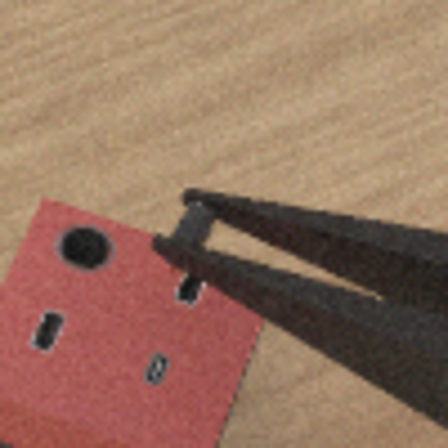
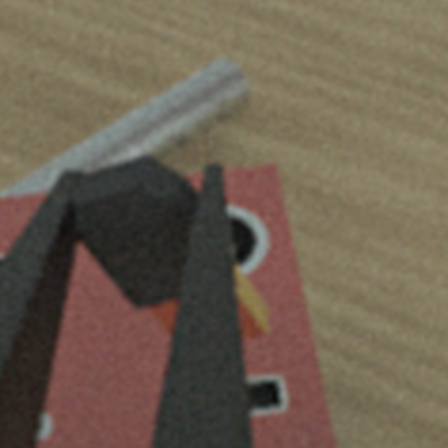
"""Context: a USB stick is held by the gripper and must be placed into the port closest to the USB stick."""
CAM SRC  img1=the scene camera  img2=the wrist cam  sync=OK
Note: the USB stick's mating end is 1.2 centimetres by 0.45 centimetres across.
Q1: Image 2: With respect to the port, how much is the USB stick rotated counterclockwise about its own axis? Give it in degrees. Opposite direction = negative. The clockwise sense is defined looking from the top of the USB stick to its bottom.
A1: -9

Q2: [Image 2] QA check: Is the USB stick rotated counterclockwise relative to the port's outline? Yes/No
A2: No

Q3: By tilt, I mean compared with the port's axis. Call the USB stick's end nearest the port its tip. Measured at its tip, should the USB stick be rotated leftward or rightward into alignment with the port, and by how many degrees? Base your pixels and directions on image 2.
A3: Leftward, 22°

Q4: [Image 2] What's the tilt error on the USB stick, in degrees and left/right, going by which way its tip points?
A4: 22° right

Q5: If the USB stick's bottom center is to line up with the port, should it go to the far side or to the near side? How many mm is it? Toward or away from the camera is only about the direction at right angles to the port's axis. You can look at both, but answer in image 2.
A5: 2.9 mm to the near side

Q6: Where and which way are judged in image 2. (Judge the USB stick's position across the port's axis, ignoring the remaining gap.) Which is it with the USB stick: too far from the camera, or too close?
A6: Too far from the camera, 2.9 mm.
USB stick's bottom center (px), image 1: (188,258)
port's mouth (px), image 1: (191,284)
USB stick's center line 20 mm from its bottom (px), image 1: (189,236)
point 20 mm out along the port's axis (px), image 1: (205,239)
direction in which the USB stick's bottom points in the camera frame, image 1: [0.17, 0.22, 0.96]
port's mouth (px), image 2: (234,399)
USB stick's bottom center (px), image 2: (228,333)
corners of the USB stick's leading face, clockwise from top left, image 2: (188,332), (269,308), (268,335), (186,358)
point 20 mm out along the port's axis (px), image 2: (224,298)
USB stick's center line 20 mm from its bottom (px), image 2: (155,238)
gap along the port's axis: 10.0 mm
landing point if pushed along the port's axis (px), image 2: (232,382)
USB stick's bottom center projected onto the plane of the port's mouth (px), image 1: (181,280)

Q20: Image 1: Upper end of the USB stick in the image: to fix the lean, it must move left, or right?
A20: right
